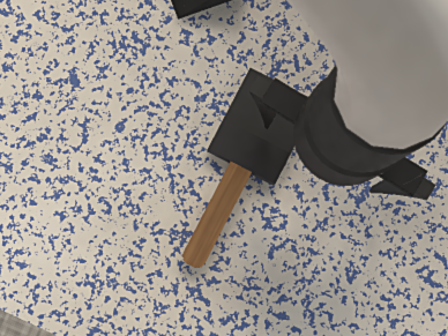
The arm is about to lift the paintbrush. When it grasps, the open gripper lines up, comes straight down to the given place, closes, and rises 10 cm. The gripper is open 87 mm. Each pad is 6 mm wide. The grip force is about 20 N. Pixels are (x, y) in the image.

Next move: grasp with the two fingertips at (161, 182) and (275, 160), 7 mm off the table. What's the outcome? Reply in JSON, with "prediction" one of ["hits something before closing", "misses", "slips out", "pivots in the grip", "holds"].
{"prediction": "hits something before closing"}
